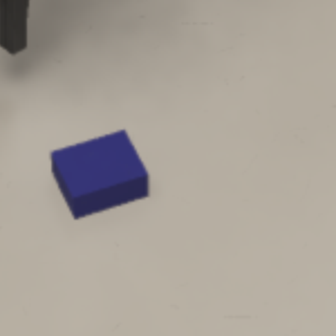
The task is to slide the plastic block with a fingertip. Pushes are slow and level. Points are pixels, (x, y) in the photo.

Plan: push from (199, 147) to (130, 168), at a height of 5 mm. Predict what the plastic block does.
It slides along with almost no turn.
